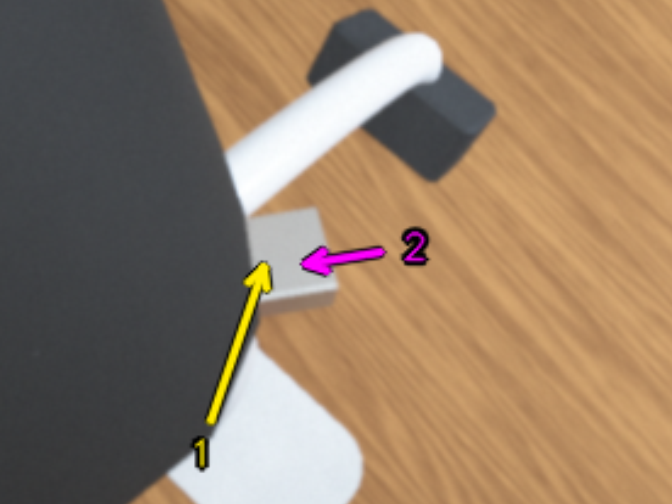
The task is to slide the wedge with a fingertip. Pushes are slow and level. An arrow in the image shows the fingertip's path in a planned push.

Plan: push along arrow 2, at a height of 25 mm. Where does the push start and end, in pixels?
From (380, 252) to (306, 264)

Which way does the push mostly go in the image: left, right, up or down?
left

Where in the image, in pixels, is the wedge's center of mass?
(275, 272)

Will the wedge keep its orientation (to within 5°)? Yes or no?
Yes
